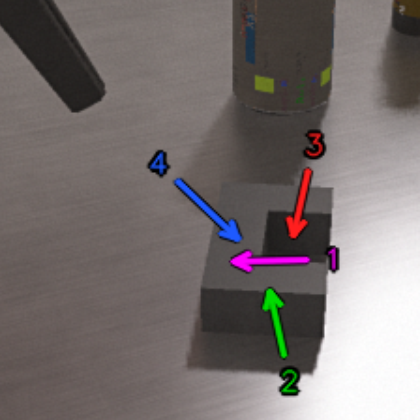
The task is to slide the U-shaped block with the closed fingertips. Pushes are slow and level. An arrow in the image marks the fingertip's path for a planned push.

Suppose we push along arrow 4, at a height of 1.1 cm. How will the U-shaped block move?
It slides, and turns clockwise by about 15° (seen from above).
